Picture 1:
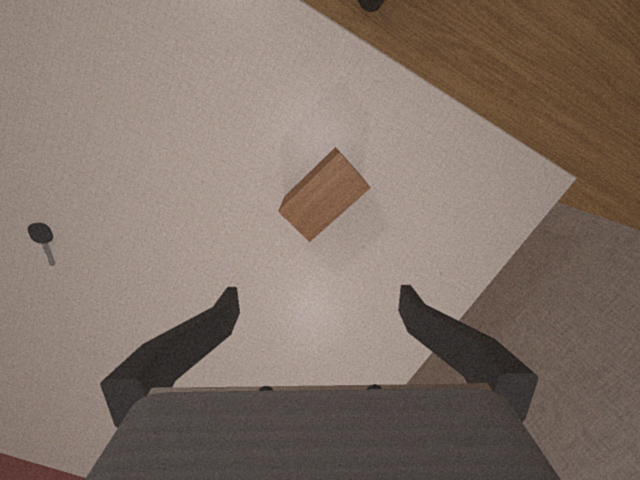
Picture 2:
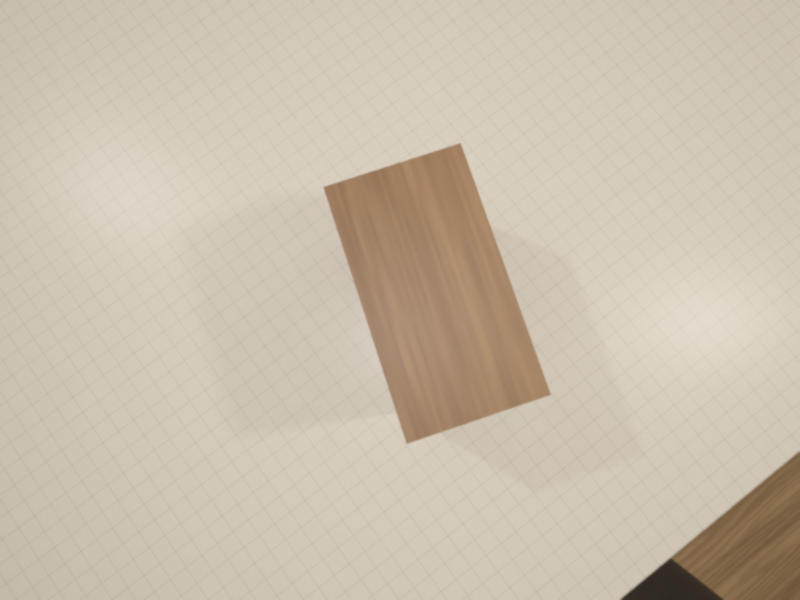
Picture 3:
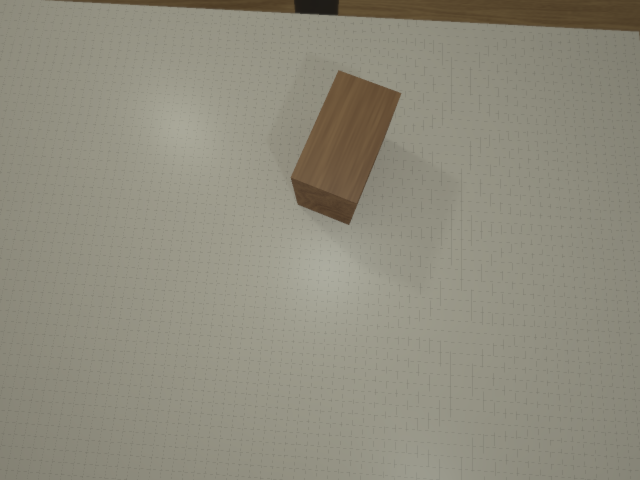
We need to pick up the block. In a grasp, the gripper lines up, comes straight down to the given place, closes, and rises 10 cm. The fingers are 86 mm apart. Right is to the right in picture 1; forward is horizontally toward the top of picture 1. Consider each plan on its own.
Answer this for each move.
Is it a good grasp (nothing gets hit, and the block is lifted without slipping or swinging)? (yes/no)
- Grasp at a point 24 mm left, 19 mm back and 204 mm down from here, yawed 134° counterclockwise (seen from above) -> yes
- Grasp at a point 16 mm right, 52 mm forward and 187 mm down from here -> no
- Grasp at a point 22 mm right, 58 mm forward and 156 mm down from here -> no
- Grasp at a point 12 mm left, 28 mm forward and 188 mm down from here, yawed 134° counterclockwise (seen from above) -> no
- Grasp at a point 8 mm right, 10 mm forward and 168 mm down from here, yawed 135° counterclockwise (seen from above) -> yes
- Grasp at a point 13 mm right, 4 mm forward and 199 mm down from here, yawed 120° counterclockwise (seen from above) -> yes
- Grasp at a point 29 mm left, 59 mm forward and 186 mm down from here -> no
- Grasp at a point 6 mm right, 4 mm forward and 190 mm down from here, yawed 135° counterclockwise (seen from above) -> yes
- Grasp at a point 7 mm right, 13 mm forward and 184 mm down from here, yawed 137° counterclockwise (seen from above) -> yes
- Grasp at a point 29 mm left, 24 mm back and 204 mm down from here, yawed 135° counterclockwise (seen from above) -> no
